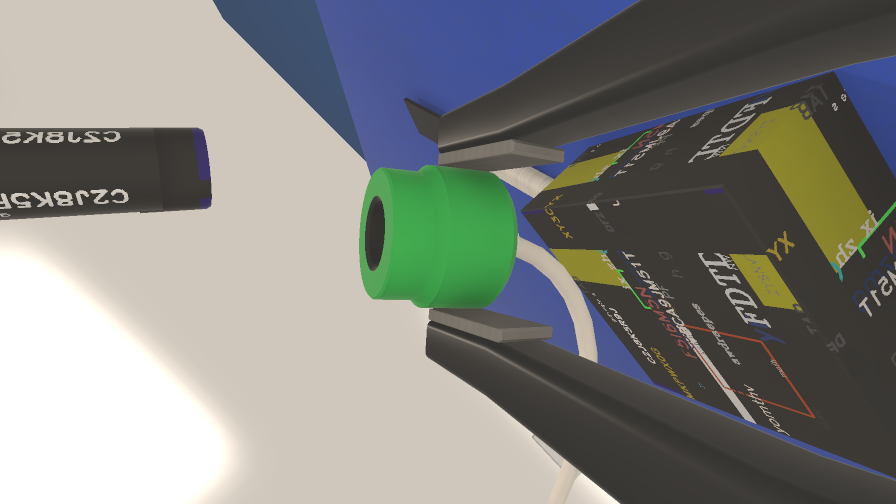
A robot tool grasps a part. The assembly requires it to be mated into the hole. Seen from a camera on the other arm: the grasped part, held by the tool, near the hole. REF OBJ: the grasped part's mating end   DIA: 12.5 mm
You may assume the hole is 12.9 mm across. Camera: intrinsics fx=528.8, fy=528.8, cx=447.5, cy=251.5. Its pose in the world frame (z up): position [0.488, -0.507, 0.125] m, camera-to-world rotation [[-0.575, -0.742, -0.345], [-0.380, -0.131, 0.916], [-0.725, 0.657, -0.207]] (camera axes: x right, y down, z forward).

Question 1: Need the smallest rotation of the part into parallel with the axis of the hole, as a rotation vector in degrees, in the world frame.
[-5, 8, 5]
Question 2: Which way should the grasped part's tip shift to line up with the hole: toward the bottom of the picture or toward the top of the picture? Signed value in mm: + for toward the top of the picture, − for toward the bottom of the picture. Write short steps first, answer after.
Tip at (206, 168), hole at (374, 233)
Gap along the axis ≈ 29.0 mm
Pushed straight in, it lands at (385, 186)
Its miss has a component of 47.9 px toward the top of the picture
Scale that way ≈ 5.5 px/mm
Offset = 47.9 / 5.5 = 8.7 mm
Answer: -8.7
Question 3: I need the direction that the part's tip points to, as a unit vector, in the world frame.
[-0.58, 0.12, -0.80]
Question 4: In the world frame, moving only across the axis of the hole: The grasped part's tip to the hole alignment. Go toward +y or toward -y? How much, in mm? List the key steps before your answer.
Move toward the bottom of the picture ≈ 8.7 mm, along [-0.72, -0.04, 0.70]
Move away from the viewer ≈ 5.6 mm, along [-0.03, 1.00, 0.03]
y: 8.7 × -0.04 + 5.6 × 1.0 = 5.3 mm
Answer: +y, 5.3 mm
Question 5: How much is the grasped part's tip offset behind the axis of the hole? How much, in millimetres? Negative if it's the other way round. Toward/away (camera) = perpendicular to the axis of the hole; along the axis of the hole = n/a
-5.6
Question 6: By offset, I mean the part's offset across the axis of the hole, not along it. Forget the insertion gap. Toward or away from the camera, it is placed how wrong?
Too much toward the camera
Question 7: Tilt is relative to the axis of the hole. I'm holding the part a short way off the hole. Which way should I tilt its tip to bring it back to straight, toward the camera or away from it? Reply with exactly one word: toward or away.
toward
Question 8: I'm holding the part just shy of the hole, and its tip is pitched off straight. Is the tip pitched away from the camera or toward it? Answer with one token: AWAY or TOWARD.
AWAY
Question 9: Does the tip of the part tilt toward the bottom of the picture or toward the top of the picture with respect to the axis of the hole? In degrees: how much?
Up, 8 degrees
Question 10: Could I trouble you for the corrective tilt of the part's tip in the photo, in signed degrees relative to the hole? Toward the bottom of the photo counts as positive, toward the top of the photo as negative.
+8°
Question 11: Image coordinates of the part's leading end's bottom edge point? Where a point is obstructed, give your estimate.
(210, 206)
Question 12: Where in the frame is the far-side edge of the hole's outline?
(366, 231)
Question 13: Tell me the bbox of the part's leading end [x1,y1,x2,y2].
[200, 129, 211, 206]
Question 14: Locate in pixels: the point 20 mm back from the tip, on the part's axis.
(47, 173)
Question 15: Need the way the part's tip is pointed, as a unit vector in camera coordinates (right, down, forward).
[0.87, -0.11, 0.48]
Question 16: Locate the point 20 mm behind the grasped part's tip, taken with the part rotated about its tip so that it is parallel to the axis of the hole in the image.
(50, 153)
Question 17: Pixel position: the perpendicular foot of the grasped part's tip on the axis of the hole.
(204, 223)
